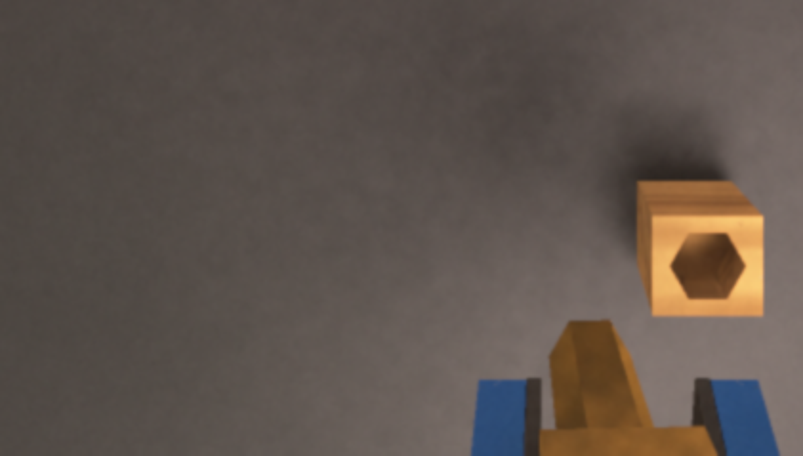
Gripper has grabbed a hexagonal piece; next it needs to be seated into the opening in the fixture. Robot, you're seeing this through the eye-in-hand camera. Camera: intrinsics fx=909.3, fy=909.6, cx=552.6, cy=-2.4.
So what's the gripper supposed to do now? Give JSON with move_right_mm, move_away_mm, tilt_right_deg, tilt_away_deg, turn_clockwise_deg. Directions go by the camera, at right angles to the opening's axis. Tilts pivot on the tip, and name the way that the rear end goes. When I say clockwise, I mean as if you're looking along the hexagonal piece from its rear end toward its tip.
{"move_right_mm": 21.6, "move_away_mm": 0.3, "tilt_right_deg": -3, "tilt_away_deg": 0, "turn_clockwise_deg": 0}
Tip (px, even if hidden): [589, 354]
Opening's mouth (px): [707, 266]
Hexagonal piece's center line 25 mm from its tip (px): [606, 437]
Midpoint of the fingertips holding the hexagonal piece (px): [616, 441]
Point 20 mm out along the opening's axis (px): [731, 308]
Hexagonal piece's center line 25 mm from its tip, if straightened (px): [597, 441]
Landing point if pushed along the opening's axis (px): [584, 302]
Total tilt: 3°
